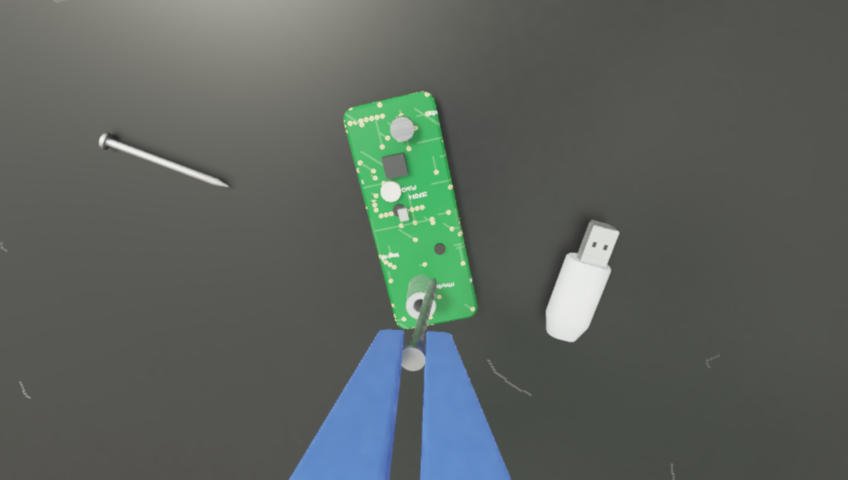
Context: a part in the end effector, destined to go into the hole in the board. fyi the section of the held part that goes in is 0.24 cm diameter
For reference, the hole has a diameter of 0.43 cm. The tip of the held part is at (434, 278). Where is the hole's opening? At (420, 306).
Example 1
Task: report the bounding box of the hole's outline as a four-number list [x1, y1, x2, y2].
[413, 299, 428, 312]

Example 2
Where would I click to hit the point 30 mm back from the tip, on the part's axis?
(418, 337)

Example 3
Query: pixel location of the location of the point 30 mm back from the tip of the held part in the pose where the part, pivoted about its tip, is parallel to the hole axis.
(434, 331)

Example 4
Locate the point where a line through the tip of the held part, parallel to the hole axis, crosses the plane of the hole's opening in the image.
(434, 263)

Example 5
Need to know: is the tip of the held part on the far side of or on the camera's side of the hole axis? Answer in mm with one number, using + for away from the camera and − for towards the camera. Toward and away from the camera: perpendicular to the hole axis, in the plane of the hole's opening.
-13.5

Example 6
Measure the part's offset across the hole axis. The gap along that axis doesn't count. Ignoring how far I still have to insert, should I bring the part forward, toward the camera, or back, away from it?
I should bring it back.

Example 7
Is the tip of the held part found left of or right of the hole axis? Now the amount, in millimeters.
right, 3.5 mm

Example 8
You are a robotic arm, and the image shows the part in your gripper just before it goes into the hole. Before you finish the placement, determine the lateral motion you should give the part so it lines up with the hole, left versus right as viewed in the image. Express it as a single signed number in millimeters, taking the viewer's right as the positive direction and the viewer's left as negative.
-3.5 mm

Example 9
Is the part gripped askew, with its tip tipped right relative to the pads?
yes

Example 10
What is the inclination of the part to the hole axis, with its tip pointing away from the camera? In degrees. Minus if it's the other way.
-3

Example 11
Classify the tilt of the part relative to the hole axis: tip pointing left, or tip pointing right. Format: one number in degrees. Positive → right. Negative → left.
6

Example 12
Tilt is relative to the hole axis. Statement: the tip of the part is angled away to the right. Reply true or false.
true
